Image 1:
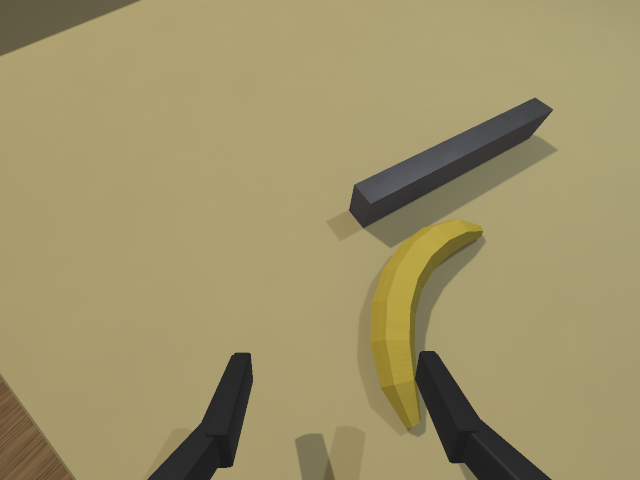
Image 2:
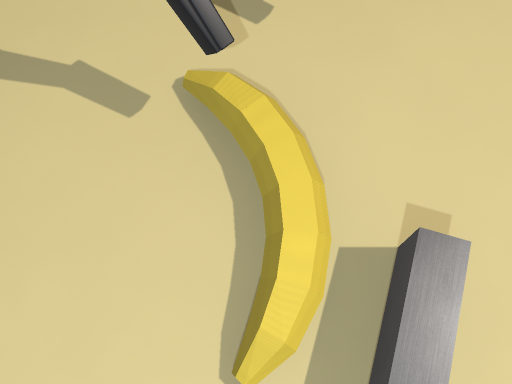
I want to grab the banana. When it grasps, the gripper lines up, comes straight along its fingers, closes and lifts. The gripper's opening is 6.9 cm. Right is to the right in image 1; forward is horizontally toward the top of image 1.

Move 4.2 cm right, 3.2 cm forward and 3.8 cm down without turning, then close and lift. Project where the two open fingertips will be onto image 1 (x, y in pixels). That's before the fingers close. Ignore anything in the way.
[341, 314] and [456, 314]

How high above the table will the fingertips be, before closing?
0.9 cm

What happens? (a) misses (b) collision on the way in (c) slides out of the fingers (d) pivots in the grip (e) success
e
